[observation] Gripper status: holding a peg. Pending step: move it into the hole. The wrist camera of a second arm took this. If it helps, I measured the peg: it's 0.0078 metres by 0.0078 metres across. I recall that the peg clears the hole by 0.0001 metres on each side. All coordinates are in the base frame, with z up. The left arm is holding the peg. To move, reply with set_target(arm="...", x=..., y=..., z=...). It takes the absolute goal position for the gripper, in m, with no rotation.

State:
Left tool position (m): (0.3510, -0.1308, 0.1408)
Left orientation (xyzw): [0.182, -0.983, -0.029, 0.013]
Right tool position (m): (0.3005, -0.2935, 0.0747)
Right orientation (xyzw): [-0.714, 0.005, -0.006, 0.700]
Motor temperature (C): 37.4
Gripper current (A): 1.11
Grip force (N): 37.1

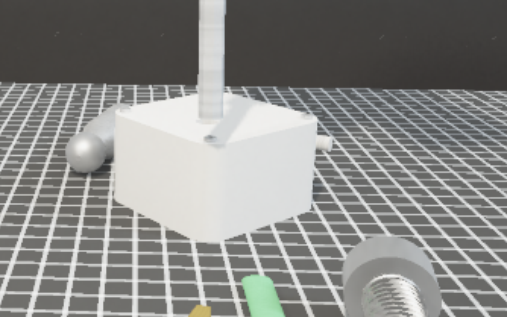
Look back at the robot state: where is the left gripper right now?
(0.3510, -0.1308, 0.1408)
